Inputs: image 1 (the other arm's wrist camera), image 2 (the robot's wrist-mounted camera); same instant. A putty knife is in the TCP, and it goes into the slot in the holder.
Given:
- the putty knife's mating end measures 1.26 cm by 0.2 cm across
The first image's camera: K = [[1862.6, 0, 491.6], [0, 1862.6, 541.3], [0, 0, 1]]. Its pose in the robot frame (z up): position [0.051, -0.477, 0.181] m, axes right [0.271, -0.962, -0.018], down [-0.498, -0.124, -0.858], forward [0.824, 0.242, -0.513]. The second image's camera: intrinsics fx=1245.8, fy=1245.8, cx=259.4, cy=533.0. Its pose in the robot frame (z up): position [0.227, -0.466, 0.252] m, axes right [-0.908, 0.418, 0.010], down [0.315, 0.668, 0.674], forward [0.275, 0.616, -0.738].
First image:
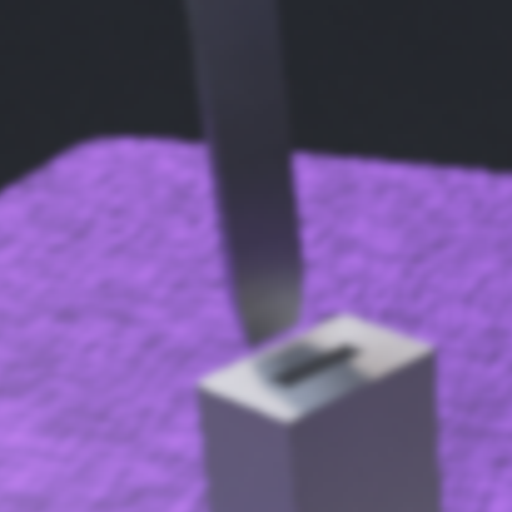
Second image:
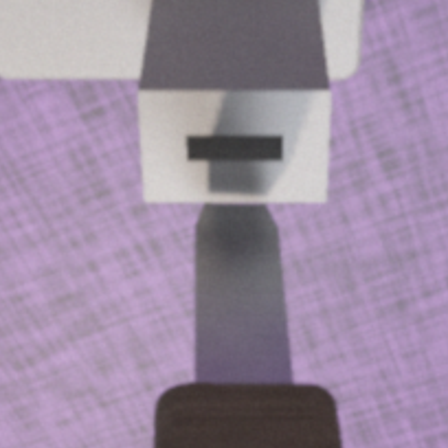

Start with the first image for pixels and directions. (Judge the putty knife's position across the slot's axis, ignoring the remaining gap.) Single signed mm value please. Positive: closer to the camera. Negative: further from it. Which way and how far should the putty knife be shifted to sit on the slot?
6.4
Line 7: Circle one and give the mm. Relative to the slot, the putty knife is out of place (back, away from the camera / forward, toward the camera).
Back, away from the camera, 6.4 mm
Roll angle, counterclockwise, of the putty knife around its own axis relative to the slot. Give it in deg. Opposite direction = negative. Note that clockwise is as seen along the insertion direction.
-1
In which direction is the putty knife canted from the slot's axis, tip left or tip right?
right
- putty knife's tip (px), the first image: (273, 336)
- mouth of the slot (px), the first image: (317, 365)
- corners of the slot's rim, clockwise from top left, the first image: (267, 379), (344, 343), (366, 351), (288, 388)
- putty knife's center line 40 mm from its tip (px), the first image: (237, 48)
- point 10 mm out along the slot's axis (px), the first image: (312, 296)
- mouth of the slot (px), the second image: (234, 148)
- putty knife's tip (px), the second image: (234, 205)
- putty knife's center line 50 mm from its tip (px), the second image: (244, 402)
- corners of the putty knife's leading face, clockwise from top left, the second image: (204, 202), (265, 203), (265, 208), (204, 208)
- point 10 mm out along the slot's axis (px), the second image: (234, 178)
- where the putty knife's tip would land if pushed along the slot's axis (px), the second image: (234, 200)
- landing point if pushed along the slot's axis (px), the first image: (274, 348)
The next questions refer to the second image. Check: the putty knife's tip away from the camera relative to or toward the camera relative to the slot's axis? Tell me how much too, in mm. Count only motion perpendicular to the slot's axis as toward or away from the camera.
away, 8.6 mm
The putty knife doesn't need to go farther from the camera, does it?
No, it doesn't.
